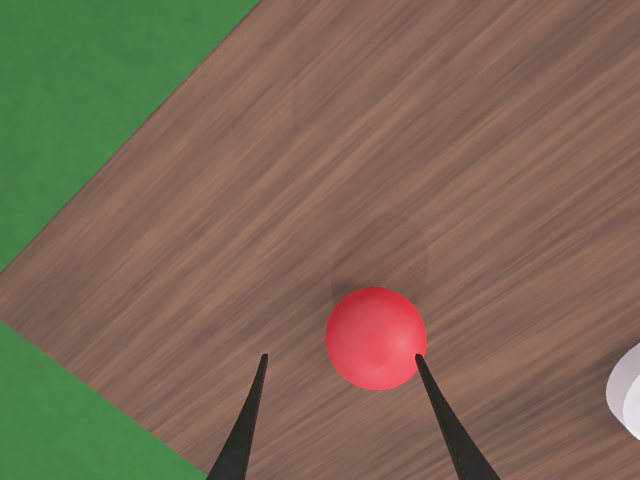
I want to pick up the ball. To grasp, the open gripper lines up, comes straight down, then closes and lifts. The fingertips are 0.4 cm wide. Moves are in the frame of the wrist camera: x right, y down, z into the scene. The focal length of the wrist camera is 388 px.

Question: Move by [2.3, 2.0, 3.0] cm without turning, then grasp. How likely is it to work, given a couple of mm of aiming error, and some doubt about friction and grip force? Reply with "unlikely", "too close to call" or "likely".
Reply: unlikely

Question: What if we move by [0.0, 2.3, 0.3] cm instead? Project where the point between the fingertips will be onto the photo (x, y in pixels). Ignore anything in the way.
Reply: [341, 406]

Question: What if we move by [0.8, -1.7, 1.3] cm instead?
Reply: [357, 312]

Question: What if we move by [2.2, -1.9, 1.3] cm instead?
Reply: [387, 308]
